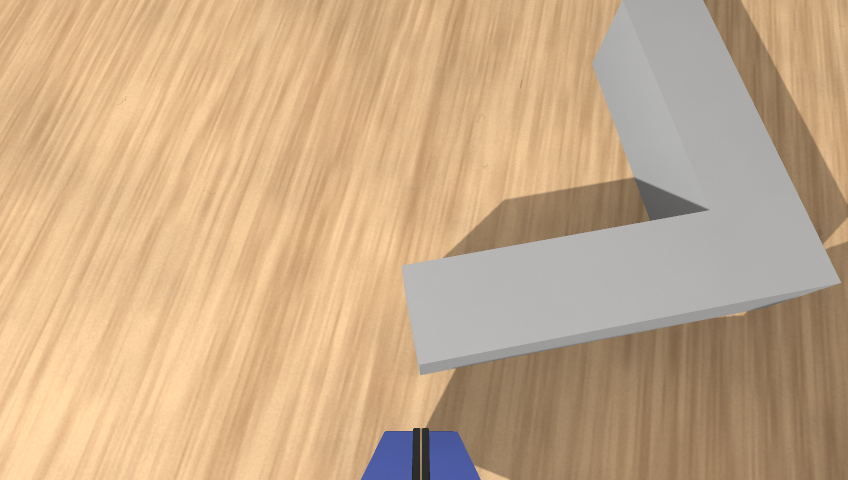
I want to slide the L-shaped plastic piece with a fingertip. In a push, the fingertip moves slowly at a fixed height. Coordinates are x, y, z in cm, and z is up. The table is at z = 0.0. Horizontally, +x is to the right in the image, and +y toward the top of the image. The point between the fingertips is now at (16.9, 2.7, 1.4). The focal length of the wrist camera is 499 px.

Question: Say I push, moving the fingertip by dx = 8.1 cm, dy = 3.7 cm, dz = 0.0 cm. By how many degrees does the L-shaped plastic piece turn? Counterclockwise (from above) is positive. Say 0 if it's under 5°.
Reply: 0

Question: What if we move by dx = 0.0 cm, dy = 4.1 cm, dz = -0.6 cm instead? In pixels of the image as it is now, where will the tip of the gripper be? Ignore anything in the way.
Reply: (421, 303)

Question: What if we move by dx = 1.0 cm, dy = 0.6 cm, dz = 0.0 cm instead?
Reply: (458, 422)

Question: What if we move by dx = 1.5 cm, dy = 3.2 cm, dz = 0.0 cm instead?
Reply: (470, 329)
